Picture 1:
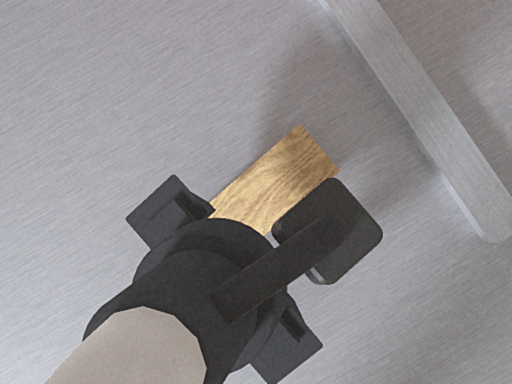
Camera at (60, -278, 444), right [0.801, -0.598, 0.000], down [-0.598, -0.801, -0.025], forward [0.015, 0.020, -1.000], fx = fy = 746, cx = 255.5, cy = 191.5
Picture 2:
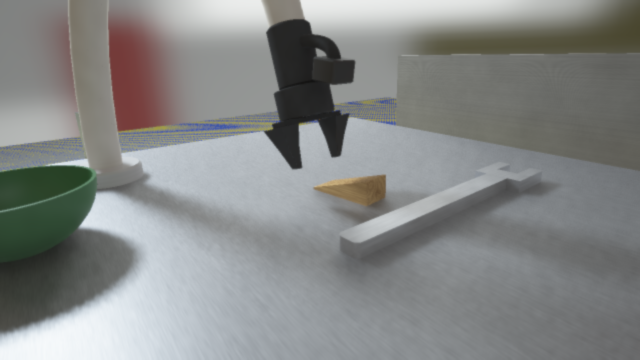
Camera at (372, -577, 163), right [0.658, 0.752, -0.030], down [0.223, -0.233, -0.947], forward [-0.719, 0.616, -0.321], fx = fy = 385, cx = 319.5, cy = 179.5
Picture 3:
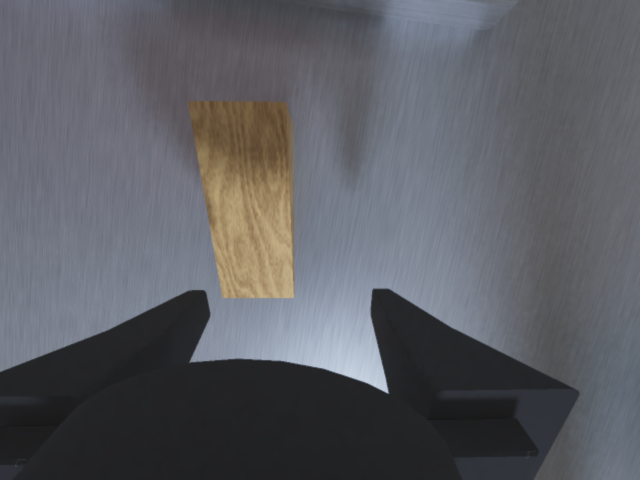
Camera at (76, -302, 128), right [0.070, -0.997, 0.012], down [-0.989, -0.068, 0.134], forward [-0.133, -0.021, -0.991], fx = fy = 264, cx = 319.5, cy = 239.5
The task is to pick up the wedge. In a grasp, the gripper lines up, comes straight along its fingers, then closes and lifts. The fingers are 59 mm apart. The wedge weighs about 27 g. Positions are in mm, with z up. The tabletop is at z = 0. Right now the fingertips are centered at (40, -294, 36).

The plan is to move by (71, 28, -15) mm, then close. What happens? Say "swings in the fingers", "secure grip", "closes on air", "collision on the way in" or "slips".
secure grip

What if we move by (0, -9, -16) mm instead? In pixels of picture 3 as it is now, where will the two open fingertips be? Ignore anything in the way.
(246, 290) and (384, 288)

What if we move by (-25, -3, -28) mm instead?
(237, 331) and (360, 330)
